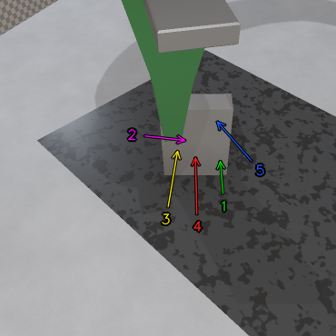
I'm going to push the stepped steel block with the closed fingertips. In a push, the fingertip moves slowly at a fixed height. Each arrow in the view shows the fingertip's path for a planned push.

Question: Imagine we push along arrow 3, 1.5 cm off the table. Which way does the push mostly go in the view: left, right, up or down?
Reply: up

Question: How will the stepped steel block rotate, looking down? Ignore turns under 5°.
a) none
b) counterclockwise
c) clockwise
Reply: c
